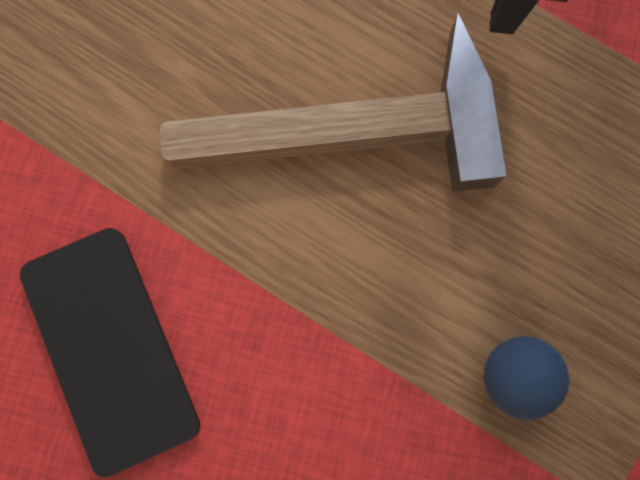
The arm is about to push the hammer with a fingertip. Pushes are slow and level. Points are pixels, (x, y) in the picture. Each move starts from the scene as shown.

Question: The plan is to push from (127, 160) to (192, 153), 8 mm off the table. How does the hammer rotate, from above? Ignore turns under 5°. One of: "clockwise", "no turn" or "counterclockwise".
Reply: no turn

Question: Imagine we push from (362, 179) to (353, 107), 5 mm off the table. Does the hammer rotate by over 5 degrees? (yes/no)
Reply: yes

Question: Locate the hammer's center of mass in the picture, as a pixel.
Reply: (452, 119)

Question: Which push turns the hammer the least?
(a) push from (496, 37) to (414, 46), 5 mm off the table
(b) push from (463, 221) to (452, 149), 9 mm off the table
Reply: (b)

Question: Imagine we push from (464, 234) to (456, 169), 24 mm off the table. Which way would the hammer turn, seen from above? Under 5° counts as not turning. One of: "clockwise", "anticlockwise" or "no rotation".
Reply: no rotation
